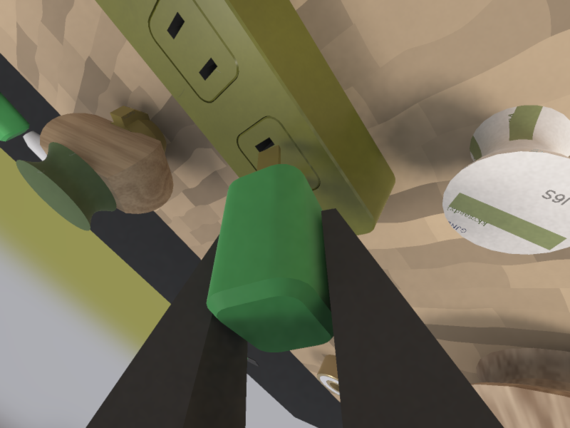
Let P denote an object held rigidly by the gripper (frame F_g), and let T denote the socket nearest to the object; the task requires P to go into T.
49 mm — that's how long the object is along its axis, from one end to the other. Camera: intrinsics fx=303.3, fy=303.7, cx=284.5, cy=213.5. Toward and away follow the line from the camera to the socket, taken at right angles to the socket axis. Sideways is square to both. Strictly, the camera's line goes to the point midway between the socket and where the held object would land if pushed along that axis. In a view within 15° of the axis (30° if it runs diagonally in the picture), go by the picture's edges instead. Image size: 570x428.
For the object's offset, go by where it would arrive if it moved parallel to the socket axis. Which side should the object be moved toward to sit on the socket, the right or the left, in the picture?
left

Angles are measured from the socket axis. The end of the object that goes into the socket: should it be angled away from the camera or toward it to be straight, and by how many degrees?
Toward the camera, 19°

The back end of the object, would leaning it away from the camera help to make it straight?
Yes

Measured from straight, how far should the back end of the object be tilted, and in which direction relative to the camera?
19°, away from the camera

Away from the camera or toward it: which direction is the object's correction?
Away from the camera.

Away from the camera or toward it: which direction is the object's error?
Toward the camera.

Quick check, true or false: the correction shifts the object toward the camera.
False

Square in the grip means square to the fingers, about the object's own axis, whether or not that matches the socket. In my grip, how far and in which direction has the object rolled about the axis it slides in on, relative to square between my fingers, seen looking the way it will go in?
9° counterclockwise

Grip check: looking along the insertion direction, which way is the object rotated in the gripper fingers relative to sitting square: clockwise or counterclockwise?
Counterclockwise

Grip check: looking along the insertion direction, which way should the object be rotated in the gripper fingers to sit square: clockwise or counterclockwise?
Clockwise

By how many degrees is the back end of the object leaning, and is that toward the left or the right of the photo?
23°, toward the right.

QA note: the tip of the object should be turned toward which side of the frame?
Right

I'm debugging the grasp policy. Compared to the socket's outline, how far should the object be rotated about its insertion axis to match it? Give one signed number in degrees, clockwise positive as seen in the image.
-17°

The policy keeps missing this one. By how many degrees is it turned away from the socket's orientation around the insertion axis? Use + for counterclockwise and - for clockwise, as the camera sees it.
-17°

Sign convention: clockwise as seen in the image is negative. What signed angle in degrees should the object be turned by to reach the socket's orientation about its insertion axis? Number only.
17
